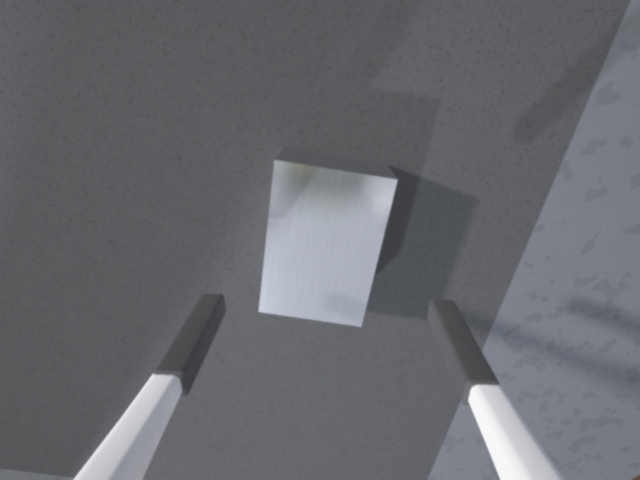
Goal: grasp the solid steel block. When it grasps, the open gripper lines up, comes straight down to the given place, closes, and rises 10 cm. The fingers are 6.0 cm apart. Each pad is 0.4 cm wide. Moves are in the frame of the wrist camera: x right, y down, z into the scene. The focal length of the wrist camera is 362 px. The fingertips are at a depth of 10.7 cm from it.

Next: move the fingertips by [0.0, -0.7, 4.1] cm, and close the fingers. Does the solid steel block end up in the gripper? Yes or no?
Yes

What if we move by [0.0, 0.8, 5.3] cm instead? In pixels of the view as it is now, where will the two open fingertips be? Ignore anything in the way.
[256, 299] and [392, 303]
